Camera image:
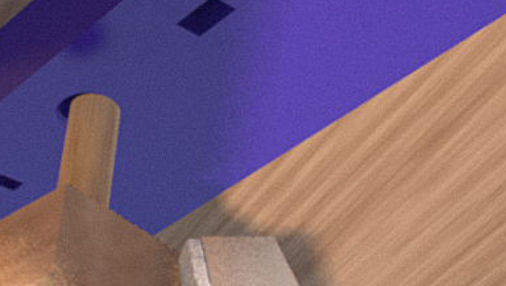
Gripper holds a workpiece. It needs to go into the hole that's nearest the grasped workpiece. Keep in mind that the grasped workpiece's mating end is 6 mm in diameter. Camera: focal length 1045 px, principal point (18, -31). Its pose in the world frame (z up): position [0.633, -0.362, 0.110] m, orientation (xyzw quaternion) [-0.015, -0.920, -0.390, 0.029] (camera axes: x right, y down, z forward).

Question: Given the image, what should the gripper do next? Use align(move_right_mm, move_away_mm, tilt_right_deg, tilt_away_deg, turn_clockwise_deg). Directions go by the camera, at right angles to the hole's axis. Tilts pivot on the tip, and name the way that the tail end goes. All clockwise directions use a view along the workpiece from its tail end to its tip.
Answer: align(-1.4, 7.0, 13, 3, 0)
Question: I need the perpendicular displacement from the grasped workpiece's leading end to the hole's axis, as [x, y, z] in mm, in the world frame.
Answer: [0.6, 7.1, 0.0]
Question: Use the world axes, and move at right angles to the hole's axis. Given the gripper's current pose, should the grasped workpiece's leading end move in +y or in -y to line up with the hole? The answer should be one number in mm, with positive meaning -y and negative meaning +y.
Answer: -7.1
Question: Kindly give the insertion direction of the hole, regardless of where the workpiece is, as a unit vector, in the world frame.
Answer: [0.00, 0.00, -1.00]
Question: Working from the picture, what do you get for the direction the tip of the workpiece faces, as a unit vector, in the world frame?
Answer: [-0.23, 0.03, -0.97]
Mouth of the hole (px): (83, 109)
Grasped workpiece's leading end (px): (95, 109)
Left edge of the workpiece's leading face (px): (70, 108)
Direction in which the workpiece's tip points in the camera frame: [0.17, -0.69, 0.70]
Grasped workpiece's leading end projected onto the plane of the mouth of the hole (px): (90, 75)
